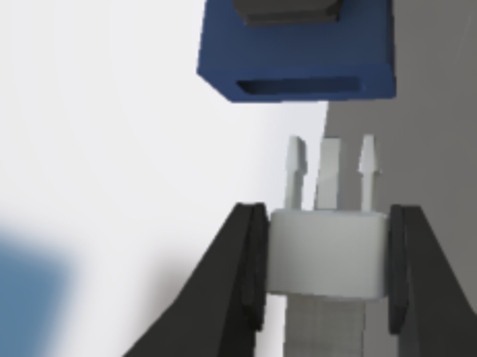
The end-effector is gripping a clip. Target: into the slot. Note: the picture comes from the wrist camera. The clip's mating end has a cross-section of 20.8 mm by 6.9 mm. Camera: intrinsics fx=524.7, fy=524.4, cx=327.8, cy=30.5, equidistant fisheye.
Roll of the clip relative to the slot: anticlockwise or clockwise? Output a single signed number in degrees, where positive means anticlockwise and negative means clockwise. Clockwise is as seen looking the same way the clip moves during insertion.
3
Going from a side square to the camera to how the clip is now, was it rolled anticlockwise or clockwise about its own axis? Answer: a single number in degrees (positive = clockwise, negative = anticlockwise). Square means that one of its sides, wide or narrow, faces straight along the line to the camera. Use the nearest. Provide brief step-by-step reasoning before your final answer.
Across its leading end, its midline runs from (293, 139) to (376, 139)
Square to the camera, that would run from (291, 136) to (376, 141)
So it's rolled about 14° anticlockwise
Answer: -14
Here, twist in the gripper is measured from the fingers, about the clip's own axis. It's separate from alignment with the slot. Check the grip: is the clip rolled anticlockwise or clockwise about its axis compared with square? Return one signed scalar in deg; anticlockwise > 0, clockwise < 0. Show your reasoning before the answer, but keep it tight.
Across its leading end, its midline runs from (293, 139) to (376, 139)
Square in the fingers, that would run from (291, 137) to (376, 140)
So it's rolled about 12° anticlockwise
Answer: 12
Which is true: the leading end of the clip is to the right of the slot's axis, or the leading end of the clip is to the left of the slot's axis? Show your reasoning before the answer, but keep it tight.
Leading end at (334, 139), slot at (300, 86)
Gap along the axis ≈ 3.4 mm
Pushed straight in, it lands at (334, 124)
Its miss has a component of 34.5 px to the right
Scale that way ≈ 5.07 px/mm
Offset = 34.5 / 5.07 = 6.8 mm
Answer: right
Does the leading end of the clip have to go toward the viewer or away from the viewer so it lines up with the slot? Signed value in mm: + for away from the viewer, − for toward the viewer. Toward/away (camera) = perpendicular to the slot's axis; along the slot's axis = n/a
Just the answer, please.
-25.8
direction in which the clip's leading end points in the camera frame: [0.05, -0.91, 0.41]
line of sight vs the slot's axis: 71°
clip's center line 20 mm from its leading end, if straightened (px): (332, 230)
